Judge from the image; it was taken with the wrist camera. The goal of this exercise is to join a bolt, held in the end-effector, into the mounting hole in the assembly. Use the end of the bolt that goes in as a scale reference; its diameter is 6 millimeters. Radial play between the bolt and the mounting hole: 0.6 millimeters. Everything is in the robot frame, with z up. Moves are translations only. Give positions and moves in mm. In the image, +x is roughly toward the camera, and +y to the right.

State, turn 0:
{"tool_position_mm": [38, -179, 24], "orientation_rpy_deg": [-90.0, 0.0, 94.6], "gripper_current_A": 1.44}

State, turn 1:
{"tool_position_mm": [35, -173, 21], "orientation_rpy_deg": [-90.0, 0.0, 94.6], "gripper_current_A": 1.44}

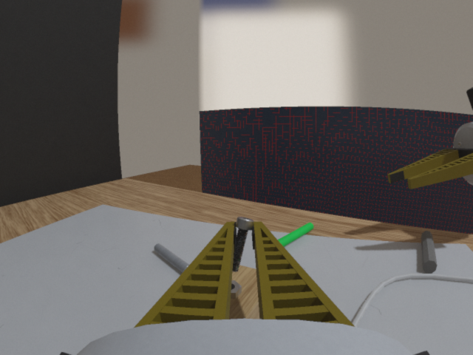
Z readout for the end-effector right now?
21
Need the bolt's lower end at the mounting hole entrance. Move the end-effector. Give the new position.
[35, -176, 9]
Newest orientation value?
[-90.0, 0.0, 94.6]
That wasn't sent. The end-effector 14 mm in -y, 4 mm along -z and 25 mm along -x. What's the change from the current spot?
[-25, -14, -4]
